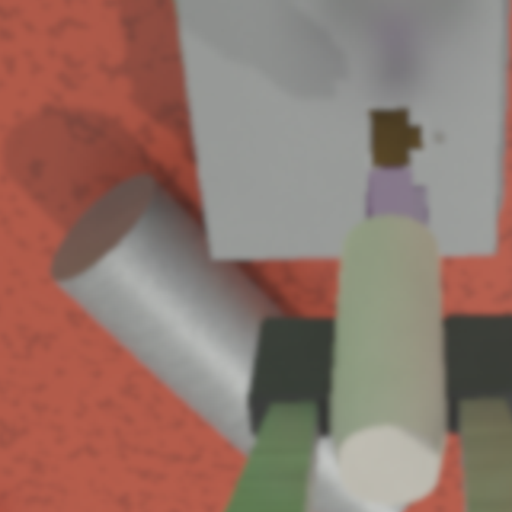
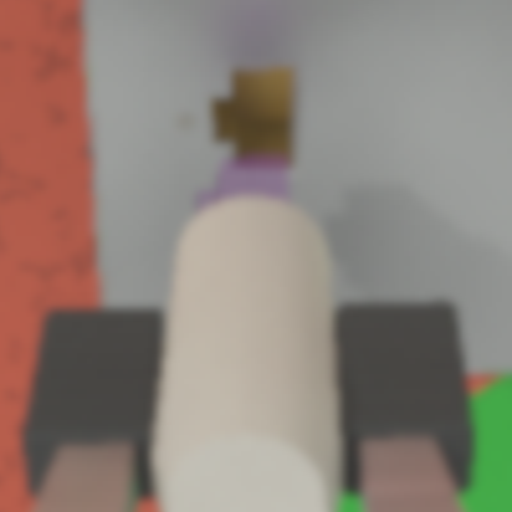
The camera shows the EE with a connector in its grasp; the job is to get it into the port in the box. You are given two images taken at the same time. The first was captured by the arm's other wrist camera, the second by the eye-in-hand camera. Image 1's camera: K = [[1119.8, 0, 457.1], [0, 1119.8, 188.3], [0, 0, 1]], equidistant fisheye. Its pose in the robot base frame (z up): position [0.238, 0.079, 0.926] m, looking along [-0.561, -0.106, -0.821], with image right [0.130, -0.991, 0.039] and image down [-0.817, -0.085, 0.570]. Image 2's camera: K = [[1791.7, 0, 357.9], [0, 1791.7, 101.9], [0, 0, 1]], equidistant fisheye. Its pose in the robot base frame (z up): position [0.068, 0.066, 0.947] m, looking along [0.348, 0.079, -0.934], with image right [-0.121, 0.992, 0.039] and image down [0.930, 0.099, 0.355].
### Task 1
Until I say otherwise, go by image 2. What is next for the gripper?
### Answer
Shift the connector 1.8 mm toward the viewer. Then slide it straight in.
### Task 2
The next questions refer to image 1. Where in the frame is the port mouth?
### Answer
(389, 138)
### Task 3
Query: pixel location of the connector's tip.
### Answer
(391, 199)
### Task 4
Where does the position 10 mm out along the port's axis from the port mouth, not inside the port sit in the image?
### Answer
(389, 171)
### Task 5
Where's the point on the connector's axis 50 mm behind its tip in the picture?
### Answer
(388, 444)
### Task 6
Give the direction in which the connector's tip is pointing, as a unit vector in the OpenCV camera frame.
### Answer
[-0.04, -0.57, 0.82]
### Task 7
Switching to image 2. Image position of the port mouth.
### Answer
(262, 119)
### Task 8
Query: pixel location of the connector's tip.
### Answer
(255, 210)
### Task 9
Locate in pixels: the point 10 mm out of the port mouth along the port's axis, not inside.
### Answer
(261, 154)
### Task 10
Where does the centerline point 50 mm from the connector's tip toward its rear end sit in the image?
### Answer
(247, 490)
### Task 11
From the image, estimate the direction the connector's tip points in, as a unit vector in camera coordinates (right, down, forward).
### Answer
[-0.04, -0.35, 0.93]
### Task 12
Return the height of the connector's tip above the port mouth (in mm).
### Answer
20.3 mm
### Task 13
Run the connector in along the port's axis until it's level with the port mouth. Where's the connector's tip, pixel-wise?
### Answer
(258, 134)
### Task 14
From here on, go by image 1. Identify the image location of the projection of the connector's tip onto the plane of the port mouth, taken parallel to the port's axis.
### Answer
(392, 129)
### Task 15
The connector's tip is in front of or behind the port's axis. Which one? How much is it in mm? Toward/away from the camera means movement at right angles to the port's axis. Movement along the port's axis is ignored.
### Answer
In front, 1.8 mm
